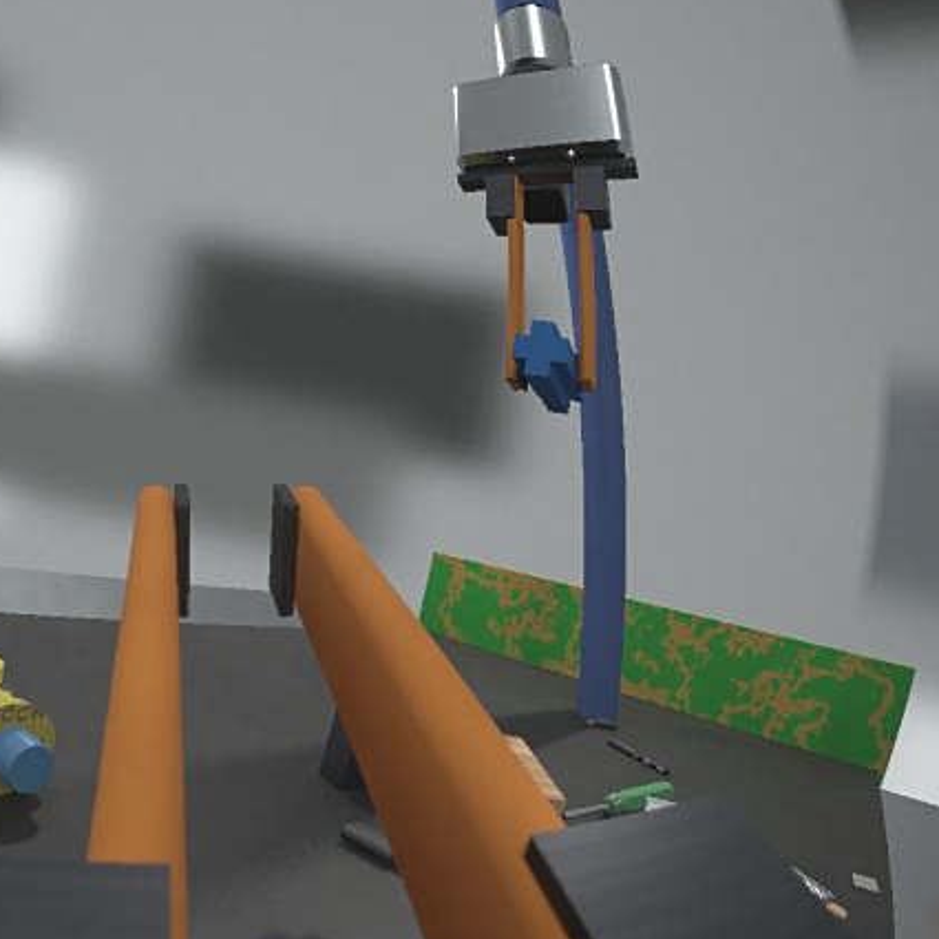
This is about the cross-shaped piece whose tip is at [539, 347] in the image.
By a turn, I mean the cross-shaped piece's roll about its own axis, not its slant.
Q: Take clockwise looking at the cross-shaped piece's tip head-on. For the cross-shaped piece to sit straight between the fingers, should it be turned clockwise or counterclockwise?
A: counterclockwise

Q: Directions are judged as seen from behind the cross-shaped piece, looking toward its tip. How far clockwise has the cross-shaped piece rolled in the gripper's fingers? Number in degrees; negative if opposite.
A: -6

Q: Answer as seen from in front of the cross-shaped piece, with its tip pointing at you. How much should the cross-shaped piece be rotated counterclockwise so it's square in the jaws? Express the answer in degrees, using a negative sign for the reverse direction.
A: 6
